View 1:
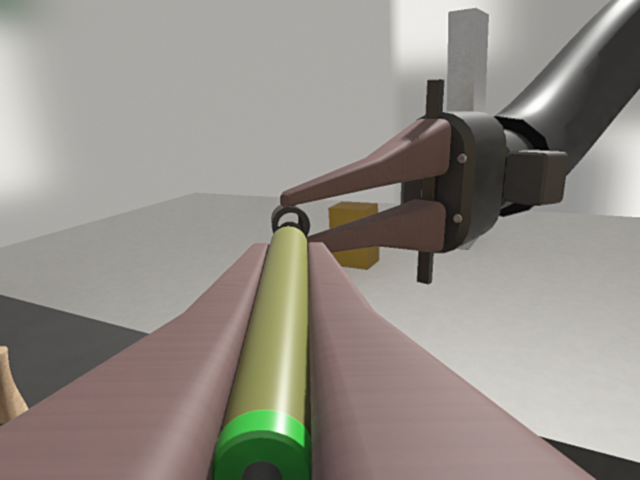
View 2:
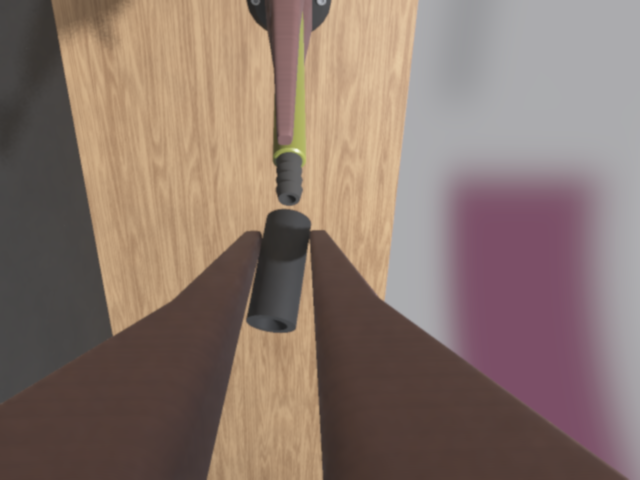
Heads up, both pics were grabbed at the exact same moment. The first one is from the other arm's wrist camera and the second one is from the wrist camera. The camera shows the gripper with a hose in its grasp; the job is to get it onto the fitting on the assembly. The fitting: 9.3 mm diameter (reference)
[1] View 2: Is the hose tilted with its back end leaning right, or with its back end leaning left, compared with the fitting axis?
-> left

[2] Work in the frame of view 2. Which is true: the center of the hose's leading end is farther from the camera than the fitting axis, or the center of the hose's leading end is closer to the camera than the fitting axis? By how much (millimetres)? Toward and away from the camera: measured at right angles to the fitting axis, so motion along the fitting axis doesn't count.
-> 0.1 mm closer

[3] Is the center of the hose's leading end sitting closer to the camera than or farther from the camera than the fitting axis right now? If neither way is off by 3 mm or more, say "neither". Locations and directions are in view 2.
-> neither

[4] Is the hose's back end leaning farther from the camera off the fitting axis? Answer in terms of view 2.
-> yes

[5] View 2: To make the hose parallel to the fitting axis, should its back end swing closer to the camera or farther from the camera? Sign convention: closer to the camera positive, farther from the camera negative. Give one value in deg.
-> 5
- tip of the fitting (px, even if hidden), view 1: x=290, y=231
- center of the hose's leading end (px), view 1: x=291, y=225
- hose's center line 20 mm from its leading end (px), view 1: x=288, y=221
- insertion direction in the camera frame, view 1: [0.03, 0.27, -0.96]
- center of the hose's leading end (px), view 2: x=289, y=220
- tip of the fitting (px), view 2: x=289, y=199
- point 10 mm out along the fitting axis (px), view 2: x=289, y=223
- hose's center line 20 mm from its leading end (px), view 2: x=279, y=276
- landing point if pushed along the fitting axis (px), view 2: x=289, y=199
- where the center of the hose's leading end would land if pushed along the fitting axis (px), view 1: x=290, y=231
